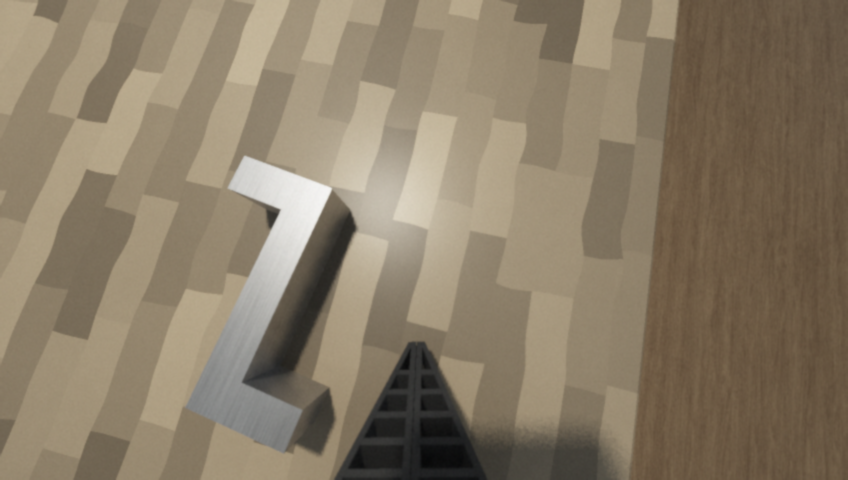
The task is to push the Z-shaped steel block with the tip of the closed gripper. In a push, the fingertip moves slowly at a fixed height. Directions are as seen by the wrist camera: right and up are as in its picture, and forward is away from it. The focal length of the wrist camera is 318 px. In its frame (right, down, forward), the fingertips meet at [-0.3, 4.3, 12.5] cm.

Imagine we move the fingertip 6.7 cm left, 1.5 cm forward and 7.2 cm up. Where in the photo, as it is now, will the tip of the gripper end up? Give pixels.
[265, 176]

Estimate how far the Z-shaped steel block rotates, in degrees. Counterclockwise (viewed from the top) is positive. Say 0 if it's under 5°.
30

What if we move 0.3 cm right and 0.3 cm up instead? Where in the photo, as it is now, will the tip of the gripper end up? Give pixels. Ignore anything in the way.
[424, 342]
